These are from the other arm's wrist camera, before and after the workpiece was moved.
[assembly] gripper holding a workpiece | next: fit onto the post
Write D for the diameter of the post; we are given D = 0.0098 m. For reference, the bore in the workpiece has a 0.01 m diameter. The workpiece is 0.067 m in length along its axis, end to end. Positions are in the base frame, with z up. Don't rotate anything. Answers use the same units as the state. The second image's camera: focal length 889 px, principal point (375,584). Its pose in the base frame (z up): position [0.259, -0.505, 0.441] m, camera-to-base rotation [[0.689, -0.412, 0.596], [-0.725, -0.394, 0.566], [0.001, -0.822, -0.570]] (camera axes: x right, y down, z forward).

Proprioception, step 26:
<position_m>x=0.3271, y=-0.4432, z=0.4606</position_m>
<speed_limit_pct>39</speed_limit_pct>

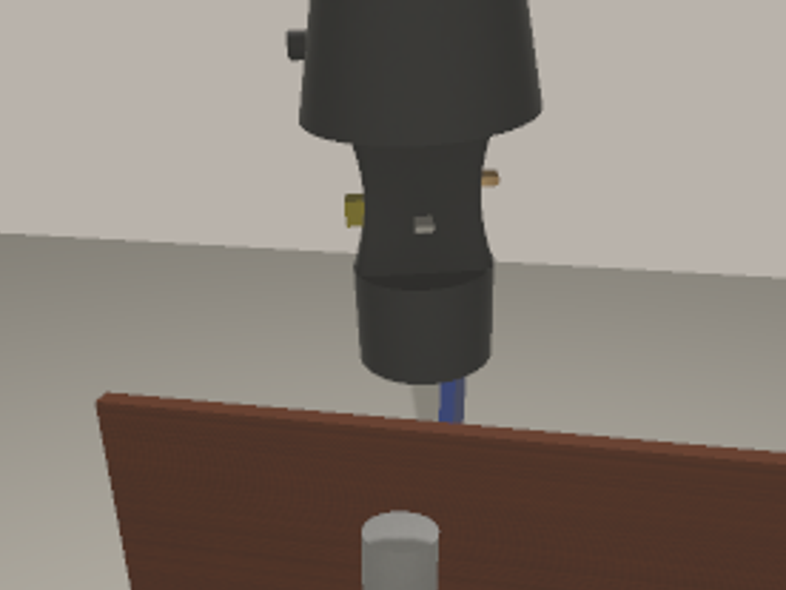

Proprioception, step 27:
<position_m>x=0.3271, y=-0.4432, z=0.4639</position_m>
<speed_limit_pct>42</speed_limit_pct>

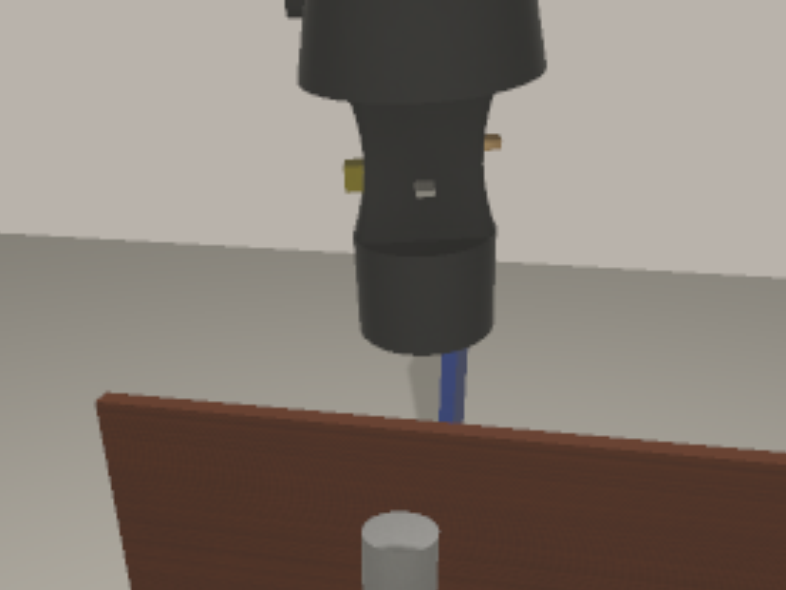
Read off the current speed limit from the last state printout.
42%

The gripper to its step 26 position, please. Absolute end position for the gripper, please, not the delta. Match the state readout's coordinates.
x=0.3271, y=-0.4432, z=0.4606
